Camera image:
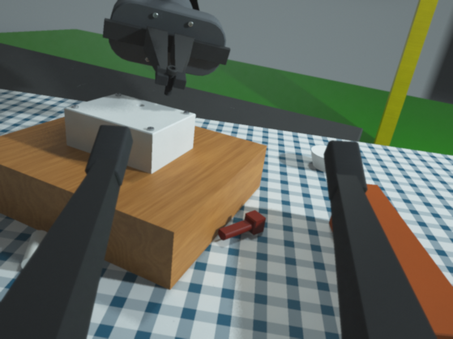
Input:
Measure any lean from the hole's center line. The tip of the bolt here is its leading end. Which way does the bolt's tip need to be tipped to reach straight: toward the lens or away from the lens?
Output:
Toward the lens, by 20°.
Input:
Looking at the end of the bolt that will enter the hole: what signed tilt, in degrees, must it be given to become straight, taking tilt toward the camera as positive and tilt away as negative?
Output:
20°
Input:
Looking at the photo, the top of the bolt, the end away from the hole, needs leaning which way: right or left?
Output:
left
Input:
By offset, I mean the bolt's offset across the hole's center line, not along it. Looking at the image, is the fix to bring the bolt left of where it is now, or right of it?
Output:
The fix is to bring it left.
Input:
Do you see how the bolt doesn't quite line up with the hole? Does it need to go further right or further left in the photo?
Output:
It needs to go further left.
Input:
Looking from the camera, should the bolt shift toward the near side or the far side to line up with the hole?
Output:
Near side
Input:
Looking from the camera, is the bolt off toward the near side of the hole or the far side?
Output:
Far side
